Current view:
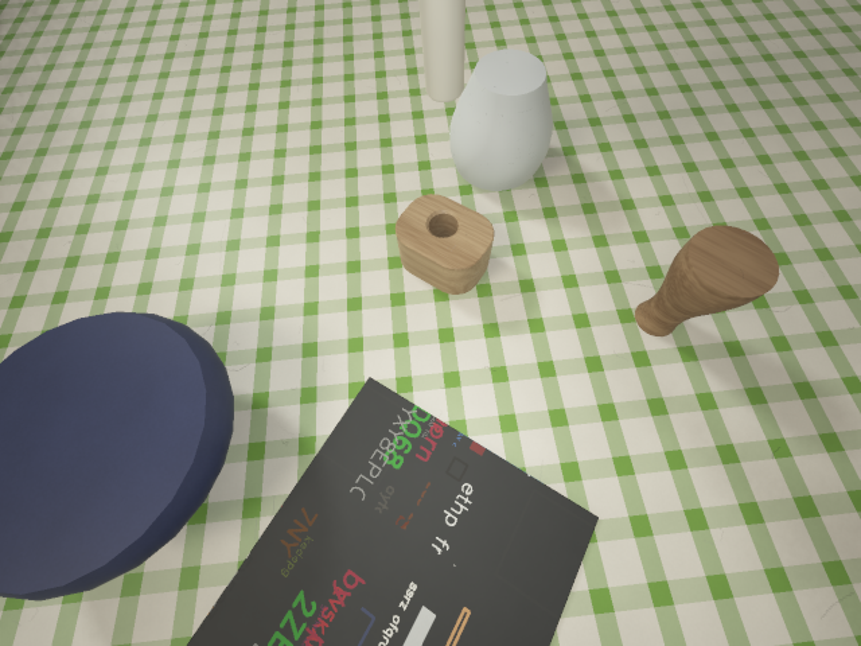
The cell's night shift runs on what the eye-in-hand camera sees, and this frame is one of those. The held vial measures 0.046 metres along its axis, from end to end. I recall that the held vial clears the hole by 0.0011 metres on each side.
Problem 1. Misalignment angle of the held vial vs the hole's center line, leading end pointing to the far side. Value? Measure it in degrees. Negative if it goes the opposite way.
-2

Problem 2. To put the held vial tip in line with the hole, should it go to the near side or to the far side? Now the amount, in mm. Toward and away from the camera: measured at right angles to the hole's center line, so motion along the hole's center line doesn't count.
0.9 mm to the far side
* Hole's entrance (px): [443, 223]
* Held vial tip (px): [444, 91]
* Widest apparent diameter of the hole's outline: 30 px
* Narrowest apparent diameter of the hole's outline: 24 px
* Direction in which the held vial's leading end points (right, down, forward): [0.07, 0.42, 0.90]
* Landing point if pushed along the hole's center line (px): [443, 225]
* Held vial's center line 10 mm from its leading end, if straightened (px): [445, 53]
